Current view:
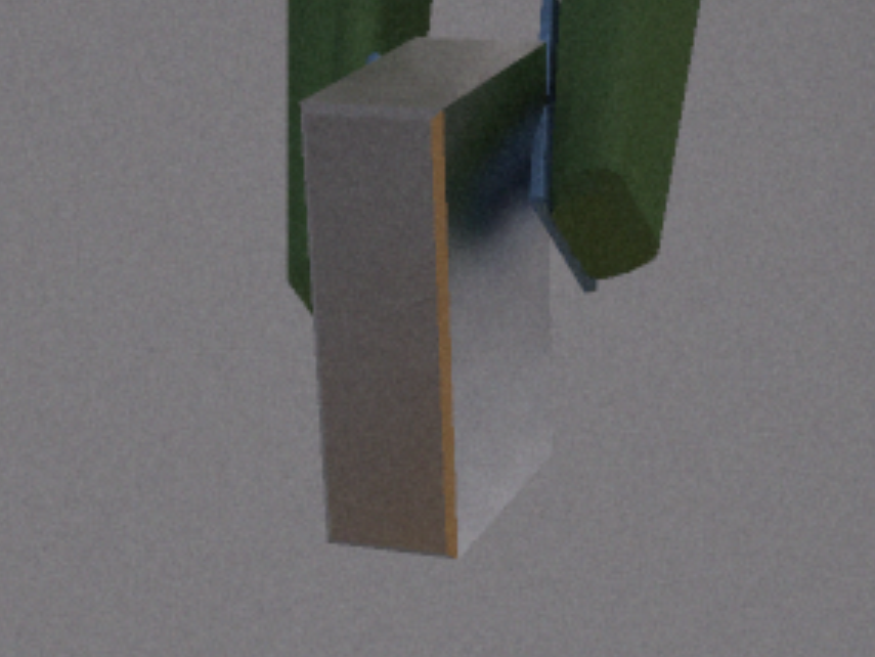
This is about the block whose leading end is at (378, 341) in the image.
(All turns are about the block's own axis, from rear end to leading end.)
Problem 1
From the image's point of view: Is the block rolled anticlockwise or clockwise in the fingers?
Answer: Clockwise
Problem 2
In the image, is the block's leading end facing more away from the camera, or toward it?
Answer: Toward
